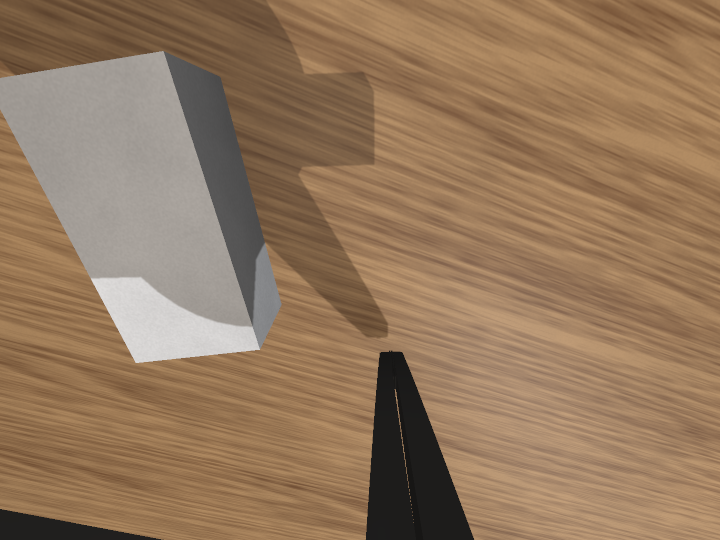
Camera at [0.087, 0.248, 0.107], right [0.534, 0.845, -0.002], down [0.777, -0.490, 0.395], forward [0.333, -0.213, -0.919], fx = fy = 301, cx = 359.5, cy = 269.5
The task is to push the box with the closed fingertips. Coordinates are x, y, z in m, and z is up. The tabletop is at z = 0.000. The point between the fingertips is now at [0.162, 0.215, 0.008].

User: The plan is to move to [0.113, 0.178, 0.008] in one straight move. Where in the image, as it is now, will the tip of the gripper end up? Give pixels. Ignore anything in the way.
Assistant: [243, 309]

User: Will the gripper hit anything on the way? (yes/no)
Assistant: yes

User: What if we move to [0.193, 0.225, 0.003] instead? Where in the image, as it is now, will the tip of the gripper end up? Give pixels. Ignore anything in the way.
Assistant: [443, 385]

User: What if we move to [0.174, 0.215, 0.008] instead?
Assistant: [404, 375]

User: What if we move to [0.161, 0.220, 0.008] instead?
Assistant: [398, 348]
